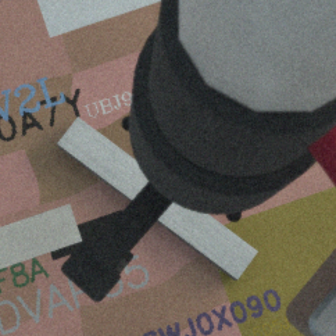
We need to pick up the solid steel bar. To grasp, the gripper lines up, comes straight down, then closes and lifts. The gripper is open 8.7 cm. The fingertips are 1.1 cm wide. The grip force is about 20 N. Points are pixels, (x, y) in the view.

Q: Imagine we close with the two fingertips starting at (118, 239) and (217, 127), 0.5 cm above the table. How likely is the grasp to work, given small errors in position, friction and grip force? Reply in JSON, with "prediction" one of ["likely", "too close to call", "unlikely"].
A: {"prediction": "likely"}
